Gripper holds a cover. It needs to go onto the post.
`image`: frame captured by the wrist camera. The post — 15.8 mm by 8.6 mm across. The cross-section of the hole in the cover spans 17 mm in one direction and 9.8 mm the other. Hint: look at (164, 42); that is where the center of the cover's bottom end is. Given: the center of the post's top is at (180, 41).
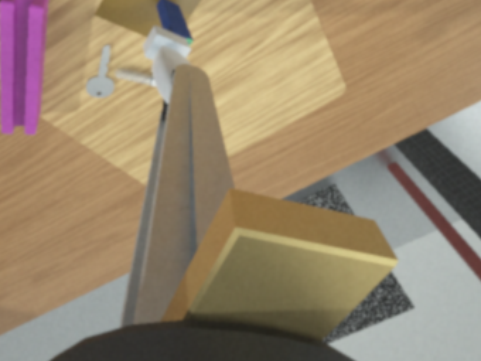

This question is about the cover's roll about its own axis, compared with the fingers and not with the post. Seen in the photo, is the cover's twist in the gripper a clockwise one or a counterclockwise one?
It's a clockwise twist.

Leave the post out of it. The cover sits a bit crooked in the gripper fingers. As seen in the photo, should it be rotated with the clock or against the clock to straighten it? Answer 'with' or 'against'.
against

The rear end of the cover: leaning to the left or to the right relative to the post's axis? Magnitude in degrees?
2 degrees right

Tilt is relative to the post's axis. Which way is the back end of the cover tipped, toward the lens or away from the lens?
Toward the lens

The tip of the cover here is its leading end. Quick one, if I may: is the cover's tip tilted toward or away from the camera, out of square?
Away

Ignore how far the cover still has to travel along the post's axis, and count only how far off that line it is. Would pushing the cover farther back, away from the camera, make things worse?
No

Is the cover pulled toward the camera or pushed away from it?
pulled

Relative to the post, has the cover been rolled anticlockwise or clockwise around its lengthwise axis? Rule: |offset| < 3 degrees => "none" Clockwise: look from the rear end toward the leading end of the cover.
none
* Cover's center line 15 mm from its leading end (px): (168, 54)
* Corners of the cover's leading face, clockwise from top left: (154, 24), (186, 39), (174, 59), (142, 46)
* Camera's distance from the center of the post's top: 19.7 cm
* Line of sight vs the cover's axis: 30 degrees
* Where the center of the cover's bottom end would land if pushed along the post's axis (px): (164, 41)
